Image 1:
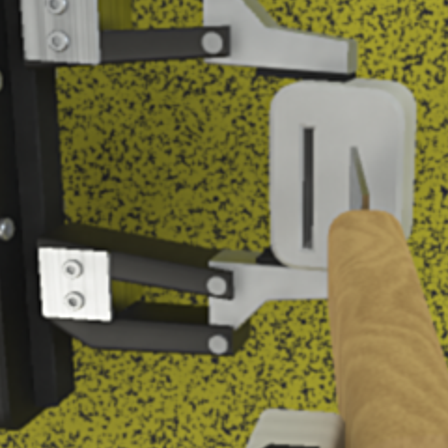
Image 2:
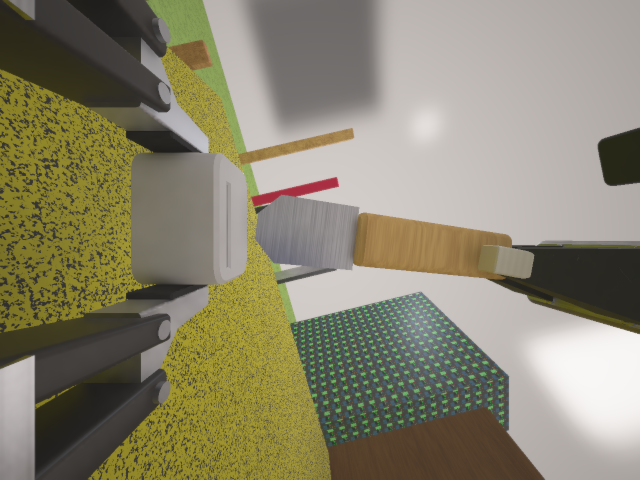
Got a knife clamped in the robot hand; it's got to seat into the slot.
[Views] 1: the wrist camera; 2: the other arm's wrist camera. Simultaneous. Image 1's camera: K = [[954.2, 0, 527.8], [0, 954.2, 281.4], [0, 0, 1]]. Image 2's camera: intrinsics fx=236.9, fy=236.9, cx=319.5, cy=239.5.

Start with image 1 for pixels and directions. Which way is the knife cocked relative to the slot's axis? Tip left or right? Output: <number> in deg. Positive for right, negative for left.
-13
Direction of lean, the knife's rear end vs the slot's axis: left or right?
right
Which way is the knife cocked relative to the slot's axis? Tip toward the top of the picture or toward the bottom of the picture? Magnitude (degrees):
up, 8°
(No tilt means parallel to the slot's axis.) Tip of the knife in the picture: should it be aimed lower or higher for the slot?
lower
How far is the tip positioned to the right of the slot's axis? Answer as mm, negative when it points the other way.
+10.8
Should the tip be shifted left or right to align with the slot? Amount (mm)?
left, 10.8 mm
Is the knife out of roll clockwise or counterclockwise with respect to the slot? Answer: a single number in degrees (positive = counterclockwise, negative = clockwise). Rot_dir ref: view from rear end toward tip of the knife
0
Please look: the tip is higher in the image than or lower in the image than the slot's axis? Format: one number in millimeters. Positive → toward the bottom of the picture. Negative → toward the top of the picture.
+0.2
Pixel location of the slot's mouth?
(307, 189)
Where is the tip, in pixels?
(350, 196)
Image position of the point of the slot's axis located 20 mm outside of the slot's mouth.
(286, 207)
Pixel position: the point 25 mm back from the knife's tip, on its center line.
(358, 235)
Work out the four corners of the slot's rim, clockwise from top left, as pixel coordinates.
(302, 127), (313, 128), (312, 249), (301, 249)
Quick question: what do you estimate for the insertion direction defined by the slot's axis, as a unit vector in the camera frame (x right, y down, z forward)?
[-0.01, -0.27, 0.96]
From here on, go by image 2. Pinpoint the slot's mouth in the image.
(228, 226)
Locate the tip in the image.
(256, 226)
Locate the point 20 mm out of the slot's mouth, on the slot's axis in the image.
(288, 226)
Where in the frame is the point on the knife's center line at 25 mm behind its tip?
(319, 234)
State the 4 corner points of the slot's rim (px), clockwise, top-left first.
(227, 183), (230, 185), (230, 267), (227, 267)
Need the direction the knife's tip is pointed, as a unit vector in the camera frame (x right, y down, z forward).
[-0.97, -0.11, -0.24]
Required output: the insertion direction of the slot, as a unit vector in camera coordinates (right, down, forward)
[-1.00, 0.00, 0.00]
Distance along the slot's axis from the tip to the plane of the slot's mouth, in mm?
6.5 mm
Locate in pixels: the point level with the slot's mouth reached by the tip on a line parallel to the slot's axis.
(239, 226)
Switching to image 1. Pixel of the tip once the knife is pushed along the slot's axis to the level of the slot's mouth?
(355, 190)
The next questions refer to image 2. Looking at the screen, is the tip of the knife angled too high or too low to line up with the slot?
Too high
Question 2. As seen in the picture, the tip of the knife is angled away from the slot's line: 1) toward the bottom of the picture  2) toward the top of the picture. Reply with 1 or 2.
2
